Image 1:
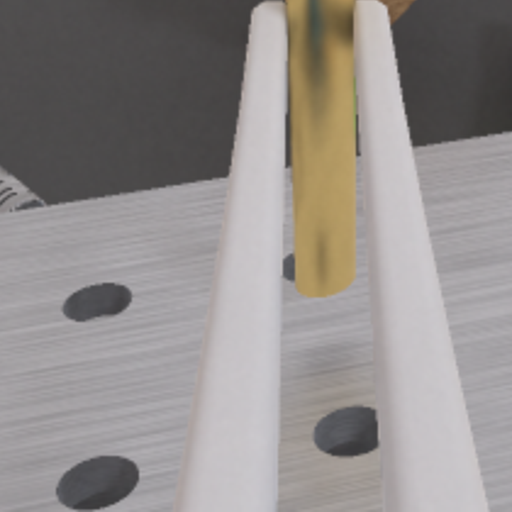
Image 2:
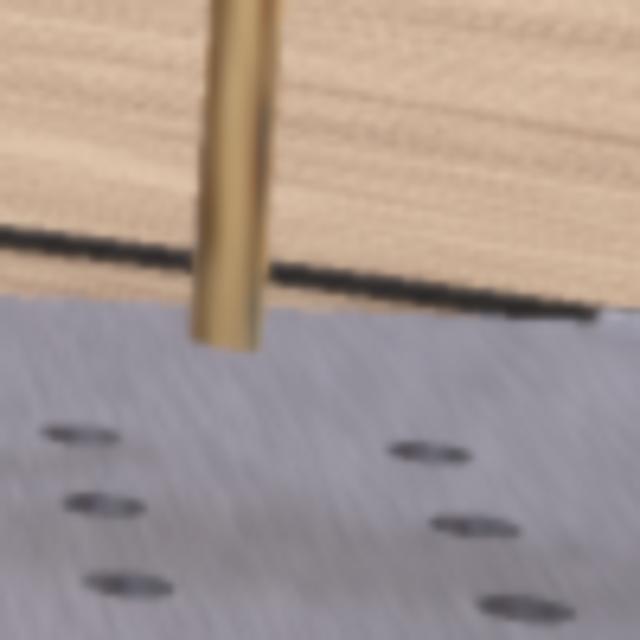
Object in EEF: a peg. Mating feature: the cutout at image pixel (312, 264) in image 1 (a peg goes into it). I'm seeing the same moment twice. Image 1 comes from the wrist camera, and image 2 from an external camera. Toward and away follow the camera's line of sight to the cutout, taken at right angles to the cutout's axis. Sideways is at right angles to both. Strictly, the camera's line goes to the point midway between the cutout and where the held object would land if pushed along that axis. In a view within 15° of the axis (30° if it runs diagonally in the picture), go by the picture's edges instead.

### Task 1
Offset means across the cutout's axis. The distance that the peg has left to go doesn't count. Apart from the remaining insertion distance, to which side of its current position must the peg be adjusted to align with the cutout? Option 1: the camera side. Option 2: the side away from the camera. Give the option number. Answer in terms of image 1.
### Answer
2
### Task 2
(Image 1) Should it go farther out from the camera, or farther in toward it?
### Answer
Farther out from the camera, 11.2 mm.
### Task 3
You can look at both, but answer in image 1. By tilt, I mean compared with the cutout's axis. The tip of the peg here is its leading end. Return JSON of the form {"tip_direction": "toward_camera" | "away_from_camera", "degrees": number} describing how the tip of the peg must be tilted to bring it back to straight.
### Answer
{"tip_direction": "toward_camera", "degrees": 4.0}
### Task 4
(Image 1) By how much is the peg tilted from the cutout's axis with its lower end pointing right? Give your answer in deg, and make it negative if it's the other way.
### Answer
-1.1
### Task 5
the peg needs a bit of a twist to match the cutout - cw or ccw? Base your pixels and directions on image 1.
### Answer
cw
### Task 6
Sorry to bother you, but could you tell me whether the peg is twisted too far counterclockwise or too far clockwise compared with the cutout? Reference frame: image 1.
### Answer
Counterclockwise
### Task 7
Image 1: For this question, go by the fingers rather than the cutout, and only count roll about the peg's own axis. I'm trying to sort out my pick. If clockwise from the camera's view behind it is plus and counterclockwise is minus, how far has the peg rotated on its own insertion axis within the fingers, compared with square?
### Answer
-22.3°
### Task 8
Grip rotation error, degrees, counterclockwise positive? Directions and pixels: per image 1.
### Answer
+22.3°
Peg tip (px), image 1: (325, 278)
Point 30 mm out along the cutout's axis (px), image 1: (303, 85)
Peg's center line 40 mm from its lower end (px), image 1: (321, 23)
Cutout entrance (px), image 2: (79, 434)
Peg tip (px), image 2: (224, 342)
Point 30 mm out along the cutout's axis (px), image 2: (75, 79)
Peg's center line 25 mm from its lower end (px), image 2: (243, 45)
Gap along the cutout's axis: 8.4 mm
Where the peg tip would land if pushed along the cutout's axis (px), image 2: (226, 442)
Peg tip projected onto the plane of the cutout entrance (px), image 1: (328, 328)
